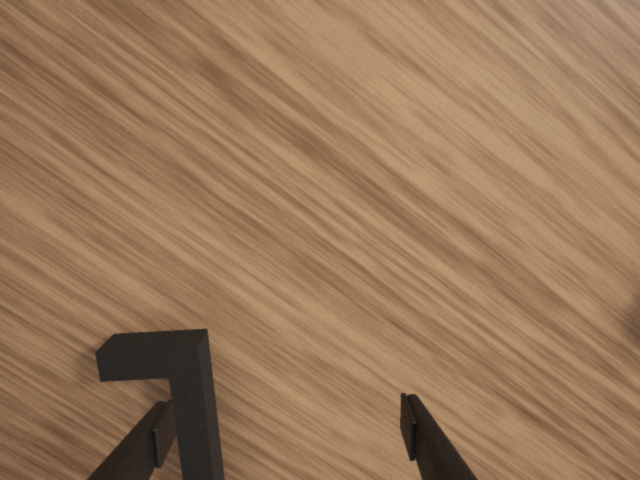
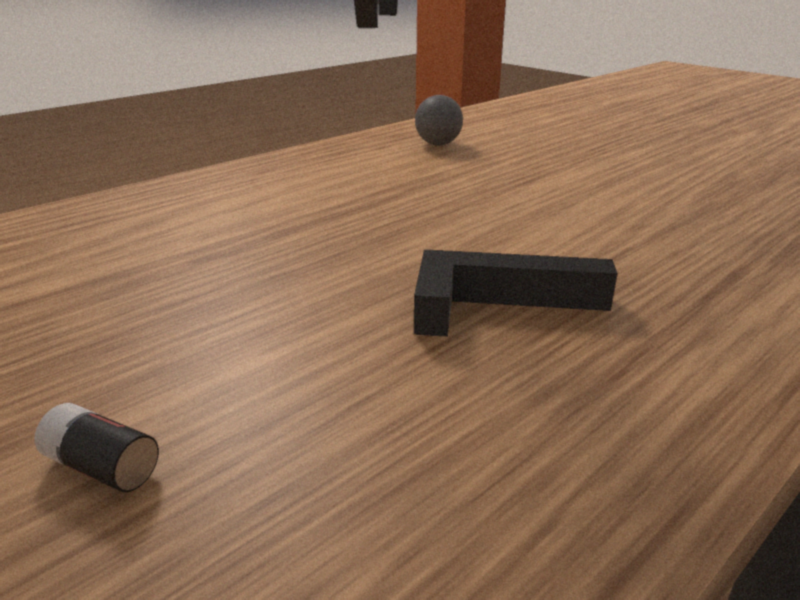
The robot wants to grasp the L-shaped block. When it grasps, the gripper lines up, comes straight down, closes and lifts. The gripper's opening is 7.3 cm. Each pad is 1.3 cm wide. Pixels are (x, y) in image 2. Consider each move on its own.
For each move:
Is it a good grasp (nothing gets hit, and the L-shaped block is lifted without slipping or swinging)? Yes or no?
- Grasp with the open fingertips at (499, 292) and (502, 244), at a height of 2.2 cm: Yes
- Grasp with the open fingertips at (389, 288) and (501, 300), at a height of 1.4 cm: Yes
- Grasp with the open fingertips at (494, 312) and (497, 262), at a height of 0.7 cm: Yes
